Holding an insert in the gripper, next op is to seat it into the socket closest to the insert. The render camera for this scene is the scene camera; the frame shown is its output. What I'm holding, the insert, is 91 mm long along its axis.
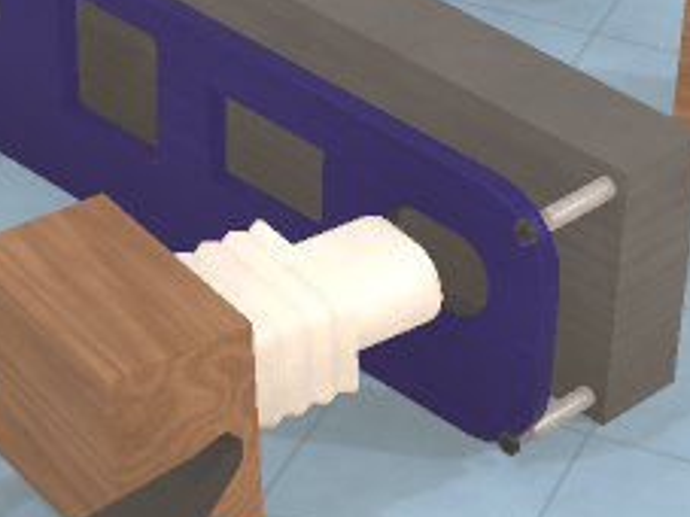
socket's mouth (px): [434, 261]
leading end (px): [403, 266]
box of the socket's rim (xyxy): [381, 206, 488, 316]
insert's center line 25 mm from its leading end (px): [309, 304]
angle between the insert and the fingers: 22 degrees
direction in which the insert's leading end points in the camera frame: [0.80, -0.39, 0.45]
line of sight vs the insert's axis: 62 degrees
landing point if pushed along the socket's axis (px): [428, 252]

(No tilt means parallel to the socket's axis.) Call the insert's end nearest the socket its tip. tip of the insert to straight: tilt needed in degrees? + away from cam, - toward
+10°

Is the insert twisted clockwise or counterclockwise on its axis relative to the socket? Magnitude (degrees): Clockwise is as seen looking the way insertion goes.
1 degree counterclockwise

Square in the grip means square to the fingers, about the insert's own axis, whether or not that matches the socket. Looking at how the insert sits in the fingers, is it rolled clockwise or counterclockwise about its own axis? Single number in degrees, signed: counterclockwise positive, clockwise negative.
1

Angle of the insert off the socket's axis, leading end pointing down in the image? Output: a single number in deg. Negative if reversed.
6
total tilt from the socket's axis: 11 degrees
